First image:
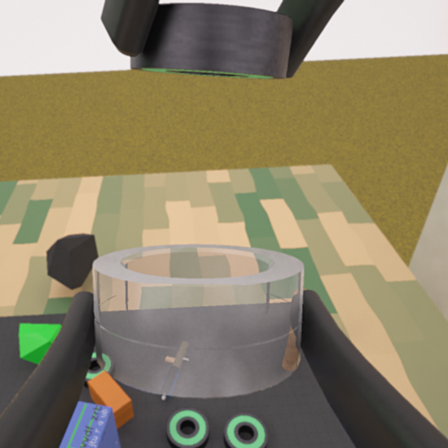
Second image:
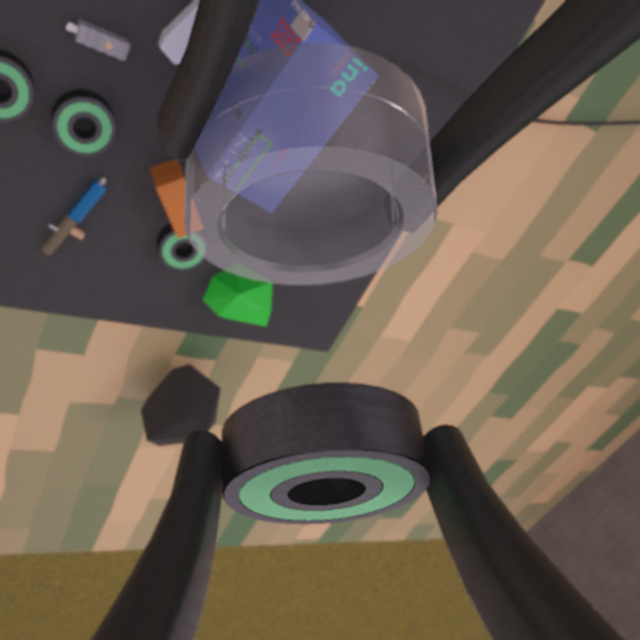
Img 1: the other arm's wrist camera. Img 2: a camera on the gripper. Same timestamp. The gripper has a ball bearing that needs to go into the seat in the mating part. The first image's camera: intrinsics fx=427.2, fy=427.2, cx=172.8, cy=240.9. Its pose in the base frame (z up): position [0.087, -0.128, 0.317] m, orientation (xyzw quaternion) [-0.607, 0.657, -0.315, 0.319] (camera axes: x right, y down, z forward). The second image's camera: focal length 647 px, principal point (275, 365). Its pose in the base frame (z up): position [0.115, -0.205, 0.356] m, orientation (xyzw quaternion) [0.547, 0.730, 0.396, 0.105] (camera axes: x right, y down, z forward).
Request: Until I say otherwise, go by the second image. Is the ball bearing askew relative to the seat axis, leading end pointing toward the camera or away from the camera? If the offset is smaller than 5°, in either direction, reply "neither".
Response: away

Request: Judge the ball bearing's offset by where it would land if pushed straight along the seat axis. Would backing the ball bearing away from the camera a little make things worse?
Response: No

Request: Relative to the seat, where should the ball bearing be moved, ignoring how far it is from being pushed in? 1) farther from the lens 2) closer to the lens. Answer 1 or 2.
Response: 1

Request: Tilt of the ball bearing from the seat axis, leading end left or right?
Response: left

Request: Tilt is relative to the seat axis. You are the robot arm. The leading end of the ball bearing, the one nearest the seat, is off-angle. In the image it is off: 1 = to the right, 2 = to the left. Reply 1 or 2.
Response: 2
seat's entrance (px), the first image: (196, 260)
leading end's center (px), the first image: (207, 73)
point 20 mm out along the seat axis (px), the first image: (197, 182)
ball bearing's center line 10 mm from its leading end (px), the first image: (210, 26)
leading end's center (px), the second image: (320, 431)
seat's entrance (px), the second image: (309, 228)
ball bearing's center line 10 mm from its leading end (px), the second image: (325, 482)
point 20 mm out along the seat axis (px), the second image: (313, 313)
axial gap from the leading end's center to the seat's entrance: 0.0454 m
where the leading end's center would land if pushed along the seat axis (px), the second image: (310, 218)
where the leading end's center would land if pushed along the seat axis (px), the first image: (205, 262)
